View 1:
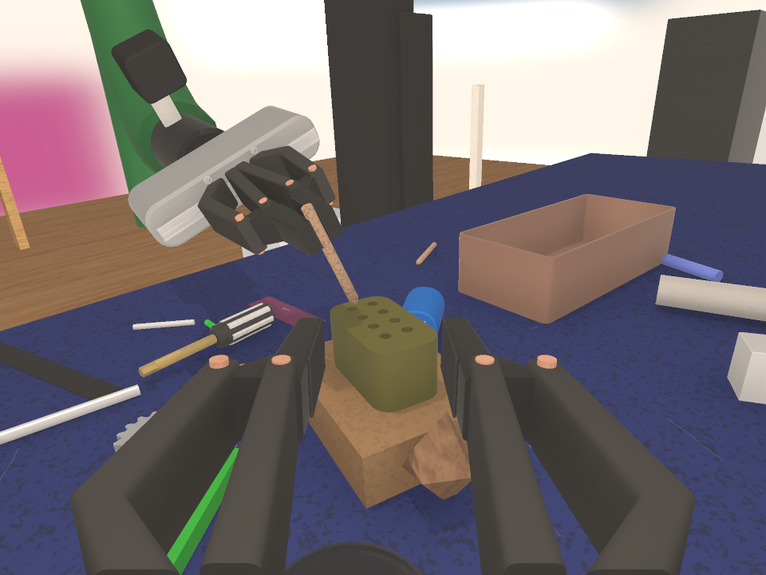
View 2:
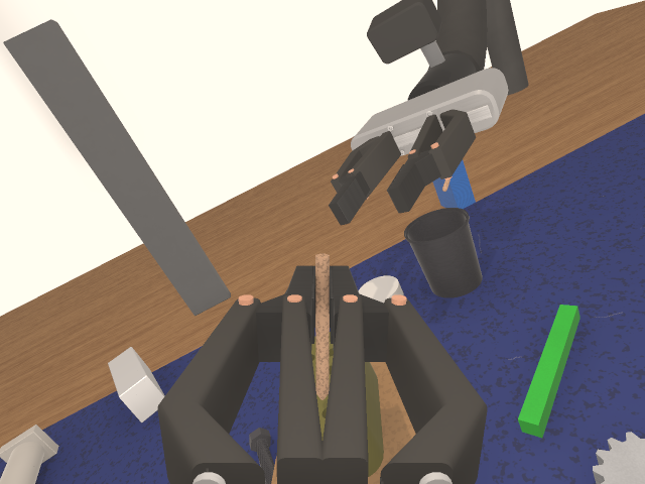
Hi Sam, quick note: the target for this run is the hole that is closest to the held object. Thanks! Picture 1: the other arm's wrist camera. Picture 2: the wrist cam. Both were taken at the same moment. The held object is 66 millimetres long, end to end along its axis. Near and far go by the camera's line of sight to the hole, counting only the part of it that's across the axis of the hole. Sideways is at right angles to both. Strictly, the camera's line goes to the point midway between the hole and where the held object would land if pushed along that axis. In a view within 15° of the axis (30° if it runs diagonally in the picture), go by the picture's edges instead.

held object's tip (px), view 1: [355, 302]
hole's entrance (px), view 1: [352, 308]
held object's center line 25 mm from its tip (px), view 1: [339, 270]
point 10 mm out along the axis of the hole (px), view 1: [351, 292]
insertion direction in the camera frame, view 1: [0.04, 0.92, 0.38]
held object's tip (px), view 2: [322, 398]
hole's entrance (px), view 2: [328, 412]
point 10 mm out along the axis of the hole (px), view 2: [318, 396]
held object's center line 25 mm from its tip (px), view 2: [322, 348]
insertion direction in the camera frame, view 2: [0.41, 0.83, 0.37]
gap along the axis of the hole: 5 mm
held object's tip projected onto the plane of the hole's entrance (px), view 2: [327, 406]
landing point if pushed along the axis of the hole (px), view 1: [356, 310]
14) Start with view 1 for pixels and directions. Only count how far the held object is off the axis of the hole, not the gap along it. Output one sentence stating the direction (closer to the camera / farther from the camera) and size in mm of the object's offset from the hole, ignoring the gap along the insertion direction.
The object is 3 mm closer to the camera.
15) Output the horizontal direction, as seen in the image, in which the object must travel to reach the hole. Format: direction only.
left
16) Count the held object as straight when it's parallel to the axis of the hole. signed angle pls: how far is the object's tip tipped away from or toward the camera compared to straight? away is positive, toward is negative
+18.5°
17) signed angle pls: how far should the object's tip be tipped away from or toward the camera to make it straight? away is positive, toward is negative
-18.5°
